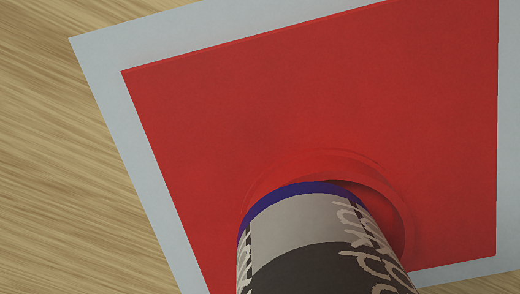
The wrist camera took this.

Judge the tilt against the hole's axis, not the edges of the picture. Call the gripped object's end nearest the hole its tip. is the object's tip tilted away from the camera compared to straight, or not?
no
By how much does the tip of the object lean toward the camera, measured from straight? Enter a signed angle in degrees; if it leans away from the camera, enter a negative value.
3°
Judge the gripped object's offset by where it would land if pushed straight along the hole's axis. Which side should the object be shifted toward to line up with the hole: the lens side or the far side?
the far side
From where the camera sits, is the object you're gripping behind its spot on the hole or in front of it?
In front
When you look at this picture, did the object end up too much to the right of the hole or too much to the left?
left
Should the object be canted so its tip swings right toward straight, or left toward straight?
Right
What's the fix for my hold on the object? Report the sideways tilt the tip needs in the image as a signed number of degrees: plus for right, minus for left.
2°
